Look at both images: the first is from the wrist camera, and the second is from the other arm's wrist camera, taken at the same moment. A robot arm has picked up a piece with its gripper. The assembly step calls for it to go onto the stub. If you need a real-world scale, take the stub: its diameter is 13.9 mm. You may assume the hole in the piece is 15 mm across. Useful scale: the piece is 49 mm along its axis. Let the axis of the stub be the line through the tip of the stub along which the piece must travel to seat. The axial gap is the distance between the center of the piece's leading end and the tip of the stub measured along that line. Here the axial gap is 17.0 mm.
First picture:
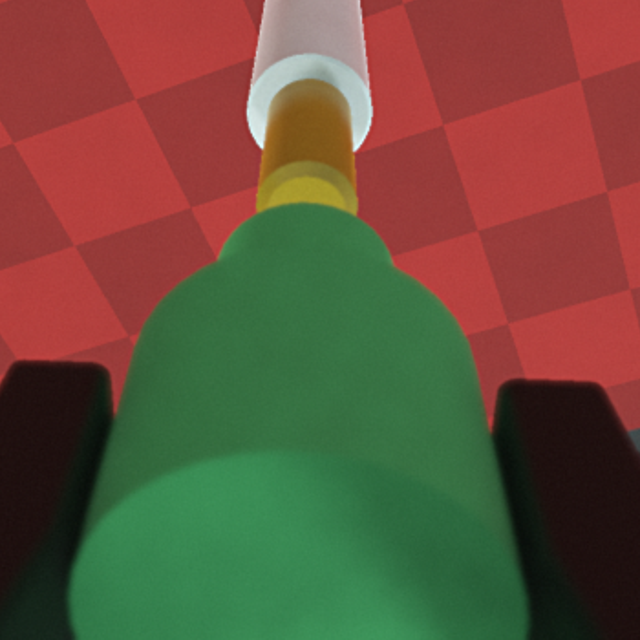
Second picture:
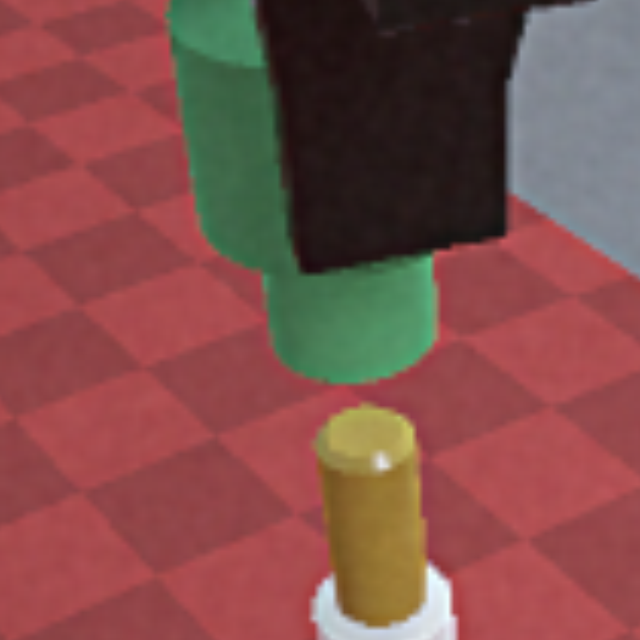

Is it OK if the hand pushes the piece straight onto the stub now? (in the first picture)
Yes. It's lined up and straight, so guide it straight on.
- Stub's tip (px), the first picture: (306, 212)
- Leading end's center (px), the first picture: (304, 279)
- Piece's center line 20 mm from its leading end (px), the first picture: (301, 384)
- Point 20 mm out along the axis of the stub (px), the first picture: (304, 293)
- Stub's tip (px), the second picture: (364, 431)
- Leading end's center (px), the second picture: (354, 332)
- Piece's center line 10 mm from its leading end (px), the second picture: (347, 270)
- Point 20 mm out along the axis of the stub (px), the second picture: (352, 314)
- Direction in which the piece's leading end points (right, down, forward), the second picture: [0.03, 0.64, 0.77]
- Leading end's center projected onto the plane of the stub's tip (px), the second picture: (364, 431)
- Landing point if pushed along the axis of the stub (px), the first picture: (306, 212)
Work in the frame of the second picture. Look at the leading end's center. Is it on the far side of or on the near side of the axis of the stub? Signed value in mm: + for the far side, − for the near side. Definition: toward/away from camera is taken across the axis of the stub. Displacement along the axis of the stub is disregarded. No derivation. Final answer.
0.0
